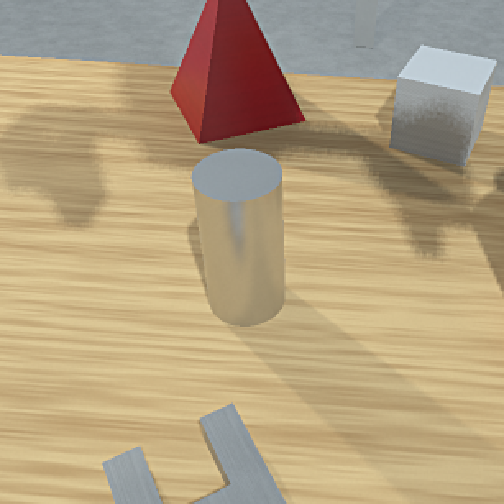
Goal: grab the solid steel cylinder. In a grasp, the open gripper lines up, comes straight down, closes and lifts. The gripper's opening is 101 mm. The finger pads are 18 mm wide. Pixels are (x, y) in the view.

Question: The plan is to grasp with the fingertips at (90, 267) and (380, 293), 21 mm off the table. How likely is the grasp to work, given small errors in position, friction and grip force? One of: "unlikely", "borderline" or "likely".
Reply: likely
